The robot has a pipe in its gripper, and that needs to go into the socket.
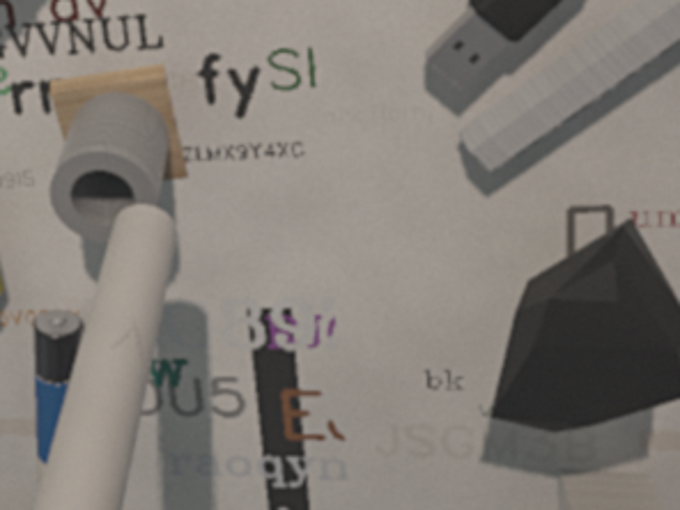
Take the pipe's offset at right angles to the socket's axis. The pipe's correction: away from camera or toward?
Away from the camera.

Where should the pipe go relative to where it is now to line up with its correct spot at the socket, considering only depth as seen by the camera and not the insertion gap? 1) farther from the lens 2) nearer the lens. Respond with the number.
1

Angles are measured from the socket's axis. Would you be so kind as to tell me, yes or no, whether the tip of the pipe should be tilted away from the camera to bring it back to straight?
Yes

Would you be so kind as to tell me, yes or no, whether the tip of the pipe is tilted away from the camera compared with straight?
No

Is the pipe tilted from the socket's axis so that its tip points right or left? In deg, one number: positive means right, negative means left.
+1
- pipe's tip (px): x=145, y=229
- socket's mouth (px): x=102, y=197
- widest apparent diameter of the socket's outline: 66 px
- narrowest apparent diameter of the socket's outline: 54 px
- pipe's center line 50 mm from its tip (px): x=87, y=473
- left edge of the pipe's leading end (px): x=114, y=221
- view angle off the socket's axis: 35 deg
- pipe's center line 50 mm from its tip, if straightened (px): x=100, y=452
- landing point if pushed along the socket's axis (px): x=152, y=194
